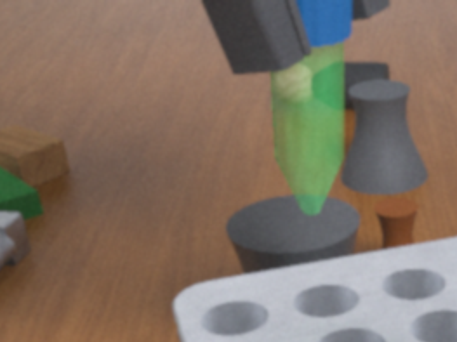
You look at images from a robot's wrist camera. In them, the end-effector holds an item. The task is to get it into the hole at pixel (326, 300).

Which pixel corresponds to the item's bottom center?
(310, 210)
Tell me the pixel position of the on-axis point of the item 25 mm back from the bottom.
(308, 120)
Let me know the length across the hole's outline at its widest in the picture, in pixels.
66 px
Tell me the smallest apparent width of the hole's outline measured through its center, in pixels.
33 px
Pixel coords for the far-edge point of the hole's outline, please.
(324, 284)
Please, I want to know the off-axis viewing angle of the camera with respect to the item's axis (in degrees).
62 degrees
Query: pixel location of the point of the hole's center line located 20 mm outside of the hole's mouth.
(319, 233)
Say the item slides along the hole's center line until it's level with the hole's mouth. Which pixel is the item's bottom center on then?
(318, 285)
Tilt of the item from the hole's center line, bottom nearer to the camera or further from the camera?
Further
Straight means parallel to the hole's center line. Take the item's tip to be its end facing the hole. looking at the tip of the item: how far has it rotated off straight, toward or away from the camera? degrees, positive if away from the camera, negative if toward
+3°
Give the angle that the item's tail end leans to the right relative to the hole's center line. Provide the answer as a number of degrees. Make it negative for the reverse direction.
+4
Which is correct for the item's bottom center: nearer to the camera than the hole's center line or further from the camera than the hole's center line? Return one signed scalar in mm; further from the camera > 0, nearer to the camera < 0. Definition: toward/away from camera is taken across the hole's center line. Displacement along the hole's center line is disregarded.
+8.8
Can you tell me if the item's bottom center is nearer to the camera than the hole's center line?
No
